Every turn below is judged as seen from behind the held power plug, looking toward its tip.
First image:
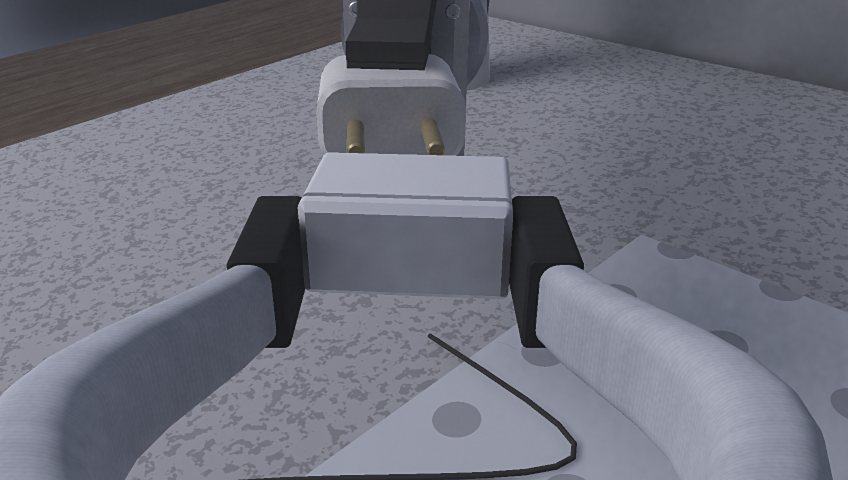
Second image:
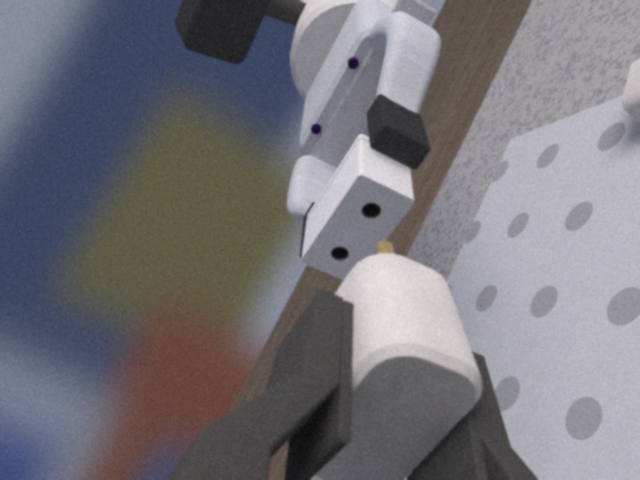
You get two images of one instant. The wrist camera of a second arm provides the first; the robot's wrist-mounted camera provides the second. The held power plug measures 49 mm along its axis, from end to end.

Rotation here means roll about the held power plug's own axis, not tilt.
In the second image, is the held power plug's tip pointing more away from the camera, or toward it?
Away
